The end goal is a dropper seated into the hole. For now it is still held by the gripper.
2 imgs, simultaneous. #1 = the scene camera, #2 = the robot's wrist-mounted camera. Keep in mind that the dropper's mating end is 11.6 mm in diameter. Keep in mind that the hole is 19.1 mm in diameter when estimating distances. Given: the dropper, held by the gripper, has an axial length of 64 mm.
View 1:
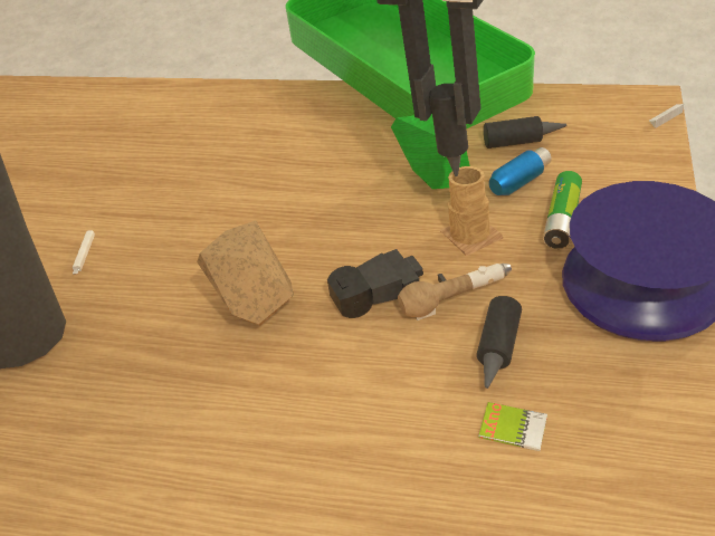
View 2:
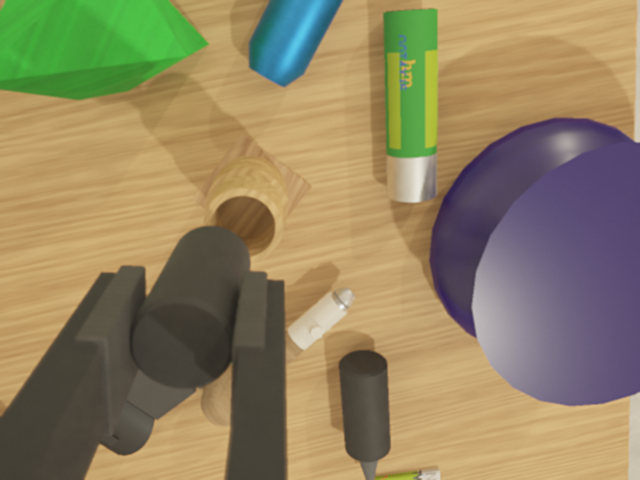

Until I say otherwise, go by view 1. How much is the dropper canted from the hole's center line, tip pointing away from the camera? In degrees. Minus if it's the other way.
2

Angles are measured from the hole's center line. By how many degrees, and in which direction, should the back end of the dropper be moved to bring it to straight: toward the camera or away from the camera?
2°, away from the camera

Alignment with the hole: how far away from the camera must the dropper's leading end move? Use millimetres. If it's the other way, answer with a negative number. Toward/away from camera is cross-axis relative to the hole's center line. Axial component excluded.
0

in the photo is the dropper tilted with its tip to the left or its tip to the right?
right

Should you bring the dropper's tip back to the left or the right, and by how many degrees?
The left, 2°

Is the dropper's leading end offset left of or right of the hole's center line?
left

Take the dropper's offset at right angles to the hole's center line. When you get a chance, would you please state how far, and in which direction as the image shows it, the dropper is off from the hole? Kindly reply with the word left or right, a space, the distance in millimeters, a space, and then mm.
left 7 mm
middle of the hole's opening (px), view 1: (466,176)
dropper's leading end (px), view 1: (456,175)
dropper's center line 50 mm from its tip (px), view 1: (447,110)
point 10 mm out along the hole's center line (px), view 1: (465,163)
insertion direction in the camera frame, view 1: [0.14, 0.77, 0.63]
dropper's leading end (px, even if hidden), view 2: (221,234)
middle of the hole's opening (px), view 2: (243,227)
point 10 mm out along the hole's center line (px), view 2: (241,237)
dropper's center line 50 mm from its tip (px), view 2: (193,312)
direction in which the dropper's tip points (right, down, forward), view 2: [-0.04, -0.32, 0.95]
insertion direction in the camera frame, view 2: [-0.07, -0.28, 0.96]
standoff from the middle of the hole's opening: 1 mm
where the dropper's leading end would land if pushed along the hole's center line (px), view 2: (222,233)
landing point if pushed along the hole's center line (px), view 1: (456,176)

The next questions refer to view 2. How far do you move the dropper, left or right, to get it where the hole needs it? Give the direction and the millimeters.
5 mm right

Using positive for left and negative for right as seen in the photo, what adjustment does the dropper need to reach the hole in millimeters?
-5 mm
